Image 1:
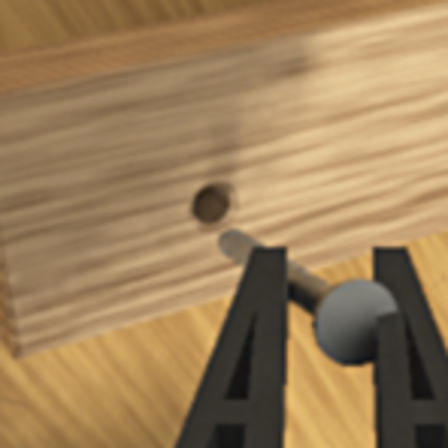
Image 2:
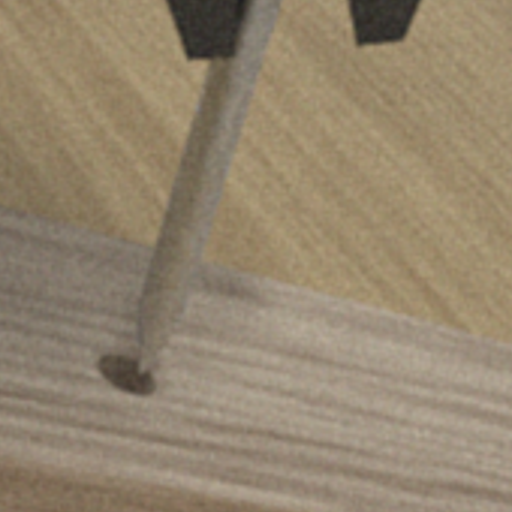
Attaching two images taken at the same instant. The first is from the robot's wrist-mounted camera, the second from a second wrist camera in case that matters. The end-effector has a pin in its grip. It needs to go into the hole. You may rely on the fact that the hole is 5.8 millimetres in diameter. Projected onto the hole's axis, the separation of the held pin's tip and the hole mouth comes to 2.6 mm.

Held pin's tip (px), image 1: (220, 235)
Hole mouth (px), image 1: (214, 206)
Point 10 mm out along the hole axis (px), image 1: (244, 225)
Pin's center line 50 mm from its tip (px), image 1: (357, 323)
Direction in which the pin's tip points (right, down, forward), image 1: [-0.35, -0.07, 0.93]
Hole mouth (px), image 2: (130, 368)
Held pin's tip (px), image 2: (141, 371)
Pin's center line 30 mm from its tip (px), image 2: (237, 58)
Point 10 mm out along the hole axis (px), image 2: (174, 286)
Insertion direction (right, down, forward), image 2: [-0.46, 0.70, 0.55]
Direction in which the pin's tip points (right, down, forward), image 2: [-0.32, 0.80, 0.51]
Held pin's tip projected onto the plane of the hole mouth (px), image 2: (130, 391)
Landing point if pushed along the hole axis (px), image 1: (213, 230)
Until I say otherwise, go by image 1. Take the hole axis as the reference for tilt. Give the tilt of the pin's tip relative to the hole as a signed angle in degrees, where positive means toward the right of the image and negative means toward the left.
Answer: +8°
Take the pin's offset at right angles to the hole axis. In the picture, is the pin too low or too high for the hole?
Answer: It's too low in the picture.
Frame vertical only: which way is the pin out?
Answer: Toward the bottom
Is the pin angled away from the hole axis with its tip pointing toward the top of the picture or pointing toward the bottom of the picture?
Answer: Down
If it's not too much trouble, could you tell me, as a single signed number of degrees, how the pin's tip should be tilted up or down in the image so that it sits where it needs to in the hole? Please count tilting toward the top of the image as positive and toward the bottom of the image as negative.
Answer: +7°
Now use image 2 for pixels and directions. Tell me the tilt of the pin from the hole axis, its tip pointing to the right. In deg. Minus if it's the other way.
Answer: 10
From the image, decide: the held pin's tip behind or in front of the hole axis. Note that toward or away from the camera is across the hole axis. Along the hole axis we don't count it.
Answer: In front
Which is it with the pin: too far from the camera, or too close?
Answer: Too close to the camera, 3.3 mm.
